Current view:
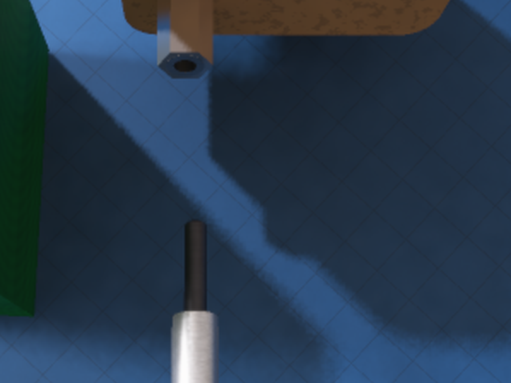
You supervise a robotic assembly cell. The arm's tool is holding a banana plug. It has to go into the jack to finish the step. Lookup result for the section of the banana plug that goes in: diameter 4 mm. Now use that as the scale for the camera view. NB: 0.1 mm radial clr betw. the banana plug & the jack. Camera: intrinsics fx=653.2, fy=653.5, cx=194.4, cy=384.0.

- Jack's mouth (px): [185, 65]
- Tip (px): [195, 223]
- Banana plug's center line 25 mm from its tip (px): [195, 356]
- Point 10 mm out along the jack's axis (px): [185, 118]
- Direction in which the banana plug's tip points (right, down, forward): [0.00, -0.98, 0.20]
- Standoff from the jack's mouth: 30 mm
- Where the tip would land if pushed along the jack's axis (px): [195, 64]
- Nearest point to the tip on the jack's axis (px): [184, 224]
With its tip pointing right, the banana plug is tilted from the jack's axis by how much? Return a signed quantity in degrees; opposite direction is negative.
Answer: 0
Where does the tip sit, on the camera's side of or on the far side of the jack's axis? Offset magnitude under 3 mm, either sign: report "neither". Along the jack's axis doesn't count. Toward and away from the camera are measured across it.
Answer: neither
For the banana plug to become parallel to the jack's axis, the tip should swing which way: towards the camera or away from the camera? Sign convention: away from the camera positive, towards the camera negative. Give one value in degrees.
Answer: -8
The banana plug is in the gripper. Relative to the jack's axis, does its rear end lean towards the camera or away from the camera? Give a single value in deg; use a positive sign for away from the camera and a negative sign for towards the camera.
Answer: -8
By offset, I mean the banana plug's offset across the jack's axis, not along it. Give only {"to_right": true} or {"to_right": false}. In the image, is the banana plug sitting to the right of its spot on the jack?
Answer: {"to_right": true}
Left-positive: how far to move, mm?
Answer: 2 mm
